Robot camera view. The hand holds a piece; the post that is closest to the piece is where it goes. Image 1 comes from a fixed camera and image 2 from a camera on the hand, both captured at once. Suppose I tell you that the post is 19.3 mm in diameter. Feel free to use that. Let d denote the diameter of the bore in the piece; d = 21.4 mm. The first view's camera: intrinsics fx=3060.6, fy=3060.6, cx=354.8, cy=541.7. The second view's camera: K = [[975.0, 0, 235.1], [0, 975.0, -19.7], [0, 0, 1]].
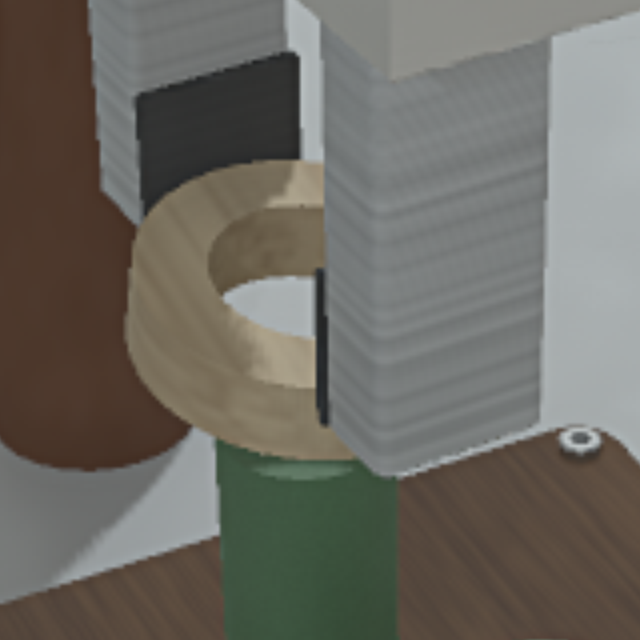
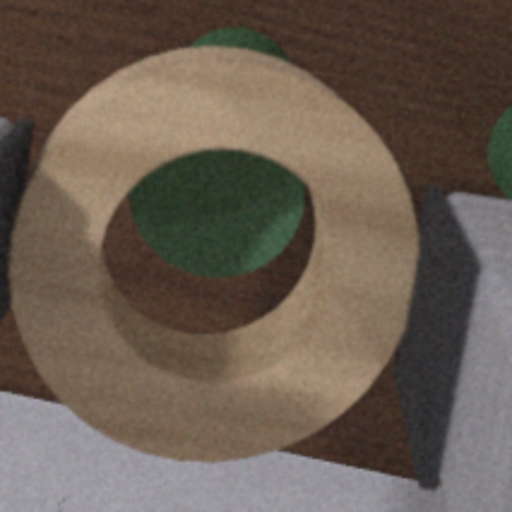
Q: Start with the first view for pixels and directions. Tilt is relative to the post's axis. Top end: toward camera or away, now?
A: toward
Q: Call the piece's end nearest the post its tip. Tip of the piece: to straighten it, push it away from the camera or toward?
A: Toward
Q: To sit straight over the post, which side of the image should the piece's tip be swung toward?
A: Right
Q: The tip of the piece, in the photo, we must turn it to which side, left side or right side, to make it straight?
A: right
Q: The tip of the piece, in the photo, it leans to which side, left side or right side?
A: left
